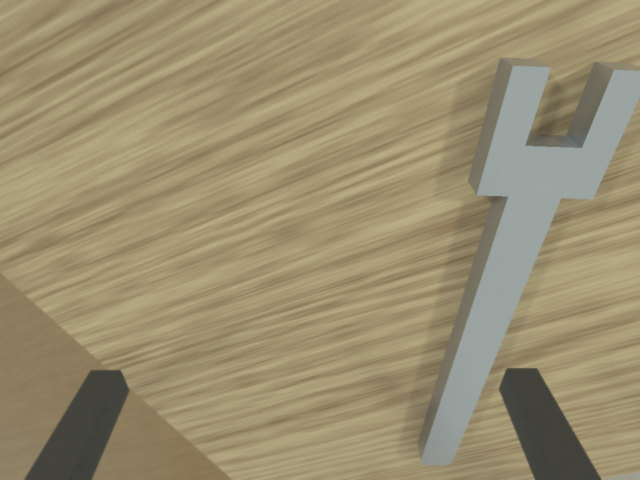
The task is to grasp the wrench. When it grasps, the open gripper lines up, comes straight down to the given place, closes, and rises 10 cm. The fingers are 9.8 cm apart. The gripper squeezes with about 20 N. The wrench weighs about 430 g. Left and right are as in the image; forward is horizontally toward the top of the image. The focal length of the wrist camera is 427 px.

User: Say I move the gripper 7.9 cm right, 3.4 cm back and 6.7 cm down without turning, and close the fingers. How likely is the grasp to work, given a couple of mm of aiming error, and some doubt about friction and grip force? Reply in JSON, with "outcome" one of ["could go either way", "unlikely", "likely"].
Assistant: {"outcome": "likely"}

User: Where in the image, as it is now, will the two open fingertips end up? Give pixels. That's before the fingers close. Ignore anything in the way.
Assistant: (384, 301) and (611, 299)
